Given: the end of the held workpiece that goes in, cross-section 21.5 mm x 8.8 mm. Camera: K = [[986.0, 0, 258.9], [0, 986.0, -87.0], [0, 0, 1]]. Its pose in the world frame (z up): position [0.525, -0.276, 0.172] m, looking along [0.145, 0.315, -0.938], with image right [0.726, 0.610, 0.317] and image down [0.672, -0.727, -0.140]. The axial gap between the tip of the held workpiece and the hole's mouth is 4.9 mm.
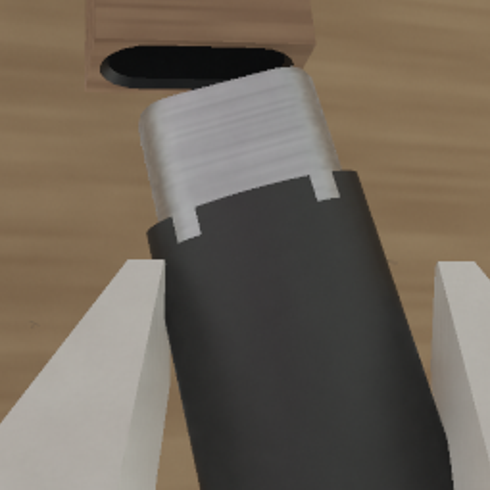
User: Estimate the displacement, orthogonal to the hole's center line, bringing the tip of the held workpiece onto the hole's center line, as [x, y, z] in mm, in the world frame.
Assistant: [-1.0, -2.3, -2.4]
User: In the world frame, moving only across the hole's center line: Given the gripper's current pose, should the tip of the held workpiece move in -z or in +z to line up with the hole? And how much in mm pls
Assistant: -z, 2 mm
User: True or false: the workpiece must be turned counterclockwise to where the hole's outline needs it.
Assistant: False
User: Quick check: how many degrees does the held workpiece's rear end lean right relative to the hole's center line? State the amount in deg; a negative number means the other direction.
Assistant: 10
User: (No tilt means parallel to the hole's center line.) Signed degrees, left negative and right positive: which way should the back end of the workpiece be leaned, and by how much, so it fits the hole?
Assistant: -10°
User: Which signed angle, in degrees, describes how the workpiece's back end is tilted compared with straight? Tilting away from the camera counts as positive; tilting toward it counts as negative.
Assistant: +2°
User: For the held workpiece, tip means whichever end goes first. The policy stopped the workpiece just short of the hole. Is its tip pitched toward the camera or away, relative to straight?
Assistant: Its tip is pitched toward the camera.
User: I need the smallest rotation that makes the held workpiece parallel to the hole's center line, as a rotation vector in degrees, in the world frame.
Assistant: [4, -3, -9]
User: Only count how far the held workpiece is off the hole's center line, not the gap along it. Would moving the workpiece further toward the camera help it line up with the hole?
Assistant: No
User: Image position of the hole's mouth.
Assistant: (198, 68)
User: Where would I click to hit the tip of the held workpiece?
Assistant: (224, 96)
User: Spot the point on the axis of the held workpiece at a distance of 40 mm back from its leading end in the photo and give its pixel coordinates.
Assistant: (325, 465)
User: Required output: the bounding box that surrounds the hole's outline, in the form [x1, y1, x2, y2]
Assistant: [108, 49, 285, 87]
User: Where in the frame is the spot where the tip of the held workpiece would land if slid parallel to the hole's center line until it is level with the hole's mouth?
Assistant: (221, 59)
